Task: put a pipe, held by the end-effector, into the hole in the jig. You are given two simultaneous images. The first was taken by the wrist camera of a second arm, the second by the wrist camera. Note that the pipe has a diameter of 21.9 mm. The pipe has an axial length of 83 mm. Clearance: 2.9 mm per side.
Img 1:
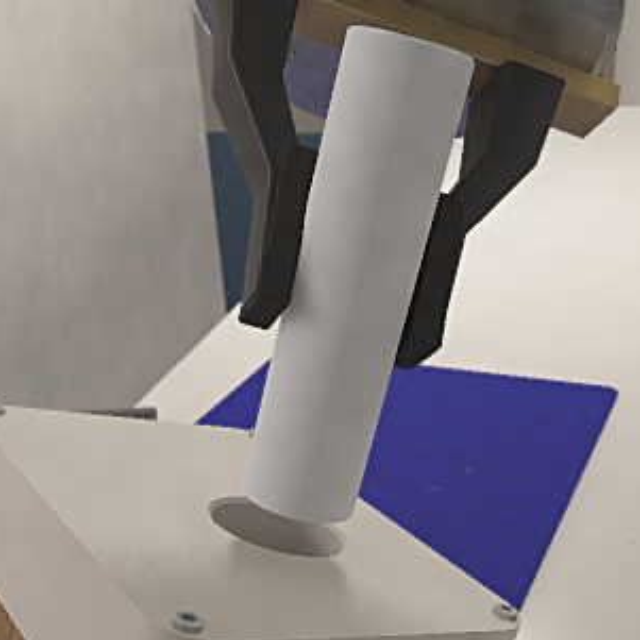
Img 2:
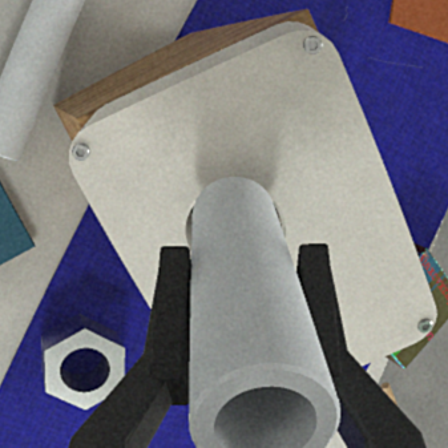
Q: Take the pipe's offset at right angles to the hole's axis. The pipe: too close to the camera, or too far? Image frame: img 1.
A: Too close
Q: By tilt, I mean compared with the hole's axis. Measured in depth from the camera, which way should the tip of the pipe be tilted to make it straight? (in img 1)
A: Toward the camera
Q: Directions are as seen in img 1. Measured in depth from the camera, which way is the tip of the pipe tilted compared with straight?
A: Away from the camera
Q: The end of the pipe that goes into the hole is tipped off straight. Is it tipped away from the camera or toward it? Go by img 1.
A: away
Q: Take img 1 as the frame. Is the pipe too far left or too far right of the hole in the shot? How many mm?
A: Right, 2.1 mm
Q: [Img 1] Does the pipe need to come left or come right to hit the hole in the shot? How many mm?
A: Left, 2.1 mm
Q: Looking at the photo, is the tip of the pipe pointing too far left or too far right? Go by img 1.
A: It's pointing too far right.
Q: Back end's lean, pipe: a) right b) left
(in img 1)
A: b
